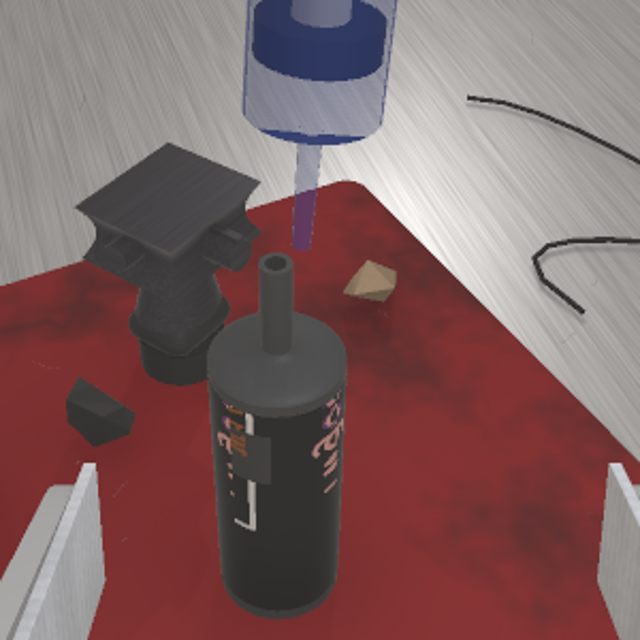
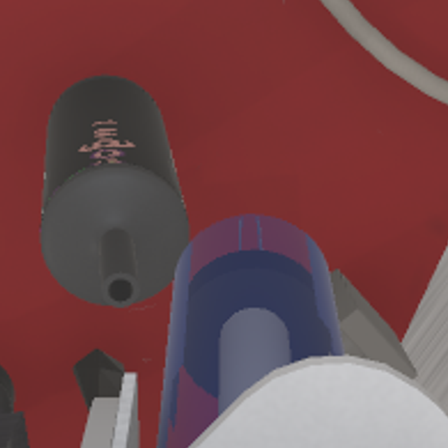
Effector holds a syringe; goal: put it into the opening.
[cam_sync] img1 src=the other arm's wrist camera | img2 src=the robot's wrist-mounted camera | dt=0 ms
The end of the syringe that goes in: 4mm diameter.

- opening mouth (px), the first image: (275, 263)
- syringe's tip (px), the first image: (301, 245)
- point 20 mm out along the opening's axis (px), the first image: (274, 183)
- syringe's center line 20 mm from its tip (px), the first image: (310, 139)
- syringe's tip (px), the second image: (249, 222)
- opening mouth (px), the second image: (120, 290)
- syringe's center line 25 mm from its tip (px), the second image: (252, 288)
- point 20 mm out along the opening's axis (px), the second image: (125, 337)
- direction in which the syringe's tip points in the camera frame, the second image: [0.00, -0.36, 0.93]
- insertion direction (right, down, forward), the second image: [-0.12, -0.34, 0.93]
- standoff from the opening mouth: 29 mm
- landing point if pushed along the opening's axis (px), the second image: (227, 166)
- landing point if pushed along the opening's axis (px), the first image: (300, 367)
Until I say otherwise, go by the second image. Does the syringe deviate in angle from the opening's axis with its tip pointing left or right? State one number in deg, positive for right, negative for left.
7
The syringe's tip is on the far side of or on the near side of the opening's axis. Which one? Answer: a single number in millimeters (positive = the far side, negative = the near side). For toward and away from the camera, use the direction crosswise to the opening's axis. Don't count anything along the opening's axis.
-19
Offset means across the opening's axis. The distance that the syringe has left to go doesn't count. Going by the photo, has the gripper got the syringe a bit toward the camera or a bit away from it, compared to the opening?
A bit toward the camera, 19 mm.
